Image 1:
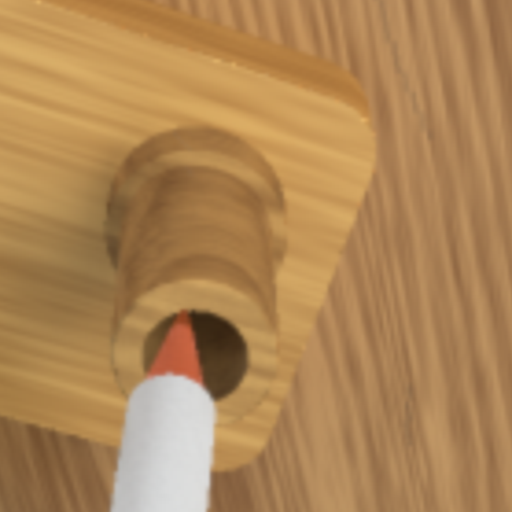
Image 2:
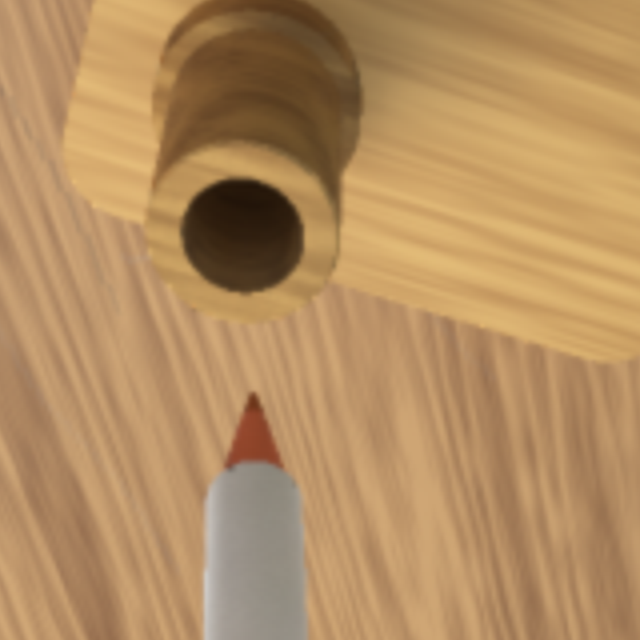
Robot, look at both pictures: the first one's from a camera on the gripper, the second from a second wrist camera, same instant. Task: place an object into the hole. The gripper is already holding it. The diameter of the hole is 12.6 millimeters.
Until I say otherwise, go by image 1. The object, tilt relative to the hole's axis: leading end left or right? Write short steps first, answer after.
Leading end at (183, 312)
30 mm back along its center line: (164, 464)
If it were straight, that would be at (180, 460)
The difference has a component of 15.3 px left
At about 10.46 px/mm, that's 15.3 / 10.46 = 1.5 mm
Its rear end leans asin(1.5 / 30) = 3° that way, so its leading end points right
So: right

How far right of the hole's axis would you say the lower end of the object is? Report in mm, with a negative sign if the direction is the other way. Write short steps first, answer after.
Leading end at (183, 312), hole at (195, 358)
Gap along the axis ≈ 11.4 mm
Pushed straight in, it lands at (184, 264)
Its miss has a component of 12.1 px left
Scale that way ≈ 8.67 px/mm
Offset = 12.1 / 8.67 = 1.4 mm
So: -1.4

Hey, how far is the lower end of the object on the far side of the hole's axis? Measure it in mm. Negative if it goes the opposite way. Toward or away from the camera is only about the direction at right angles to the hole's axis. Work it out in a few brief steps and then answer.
Image 1: leading end at (183, 312), hole at (195, 358)
Image 2: leading end at (253, 396), hole at (243, 236)
Let g be the gap along the axis, d the offset away from image 1's camera, and s the offset to the right in image 1
s ≈ -1.4 mm
In image 1 it looks -4.9 mm out along the axis: 0.49 g + 0.87 d + 0.01 s = -4.9
In image 2 it looks 15.4 mm out along the axis: 0.42 g - 0.9 d + 0.11 s = 15.4
Solving: g = 11.3 mm, d = -12.0 mm
So: -12.0
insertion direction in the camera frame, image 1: [-0.05, -0.63, 0.78]
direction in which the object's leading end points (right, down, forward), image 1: [0.00, -0.64, 0.77]
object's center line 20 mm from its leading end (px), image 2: (254, 498)
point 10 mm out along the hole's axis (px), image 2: (238, 280)
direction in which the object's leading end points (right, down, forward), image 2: [-0.10, -0.62, 0.78]
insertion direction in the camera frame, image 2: [-0.05, -0.63, 0.78]
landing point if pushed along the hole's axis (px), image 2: (258, 343)

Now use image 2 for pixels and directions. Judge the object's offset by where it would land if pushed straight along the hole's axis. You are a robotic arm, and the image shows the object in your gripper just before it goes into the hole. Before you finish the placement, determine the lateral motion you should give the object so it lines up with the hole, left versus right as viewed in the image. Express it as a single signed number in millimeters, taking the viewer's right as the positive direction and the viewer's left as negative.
-2.7 mm
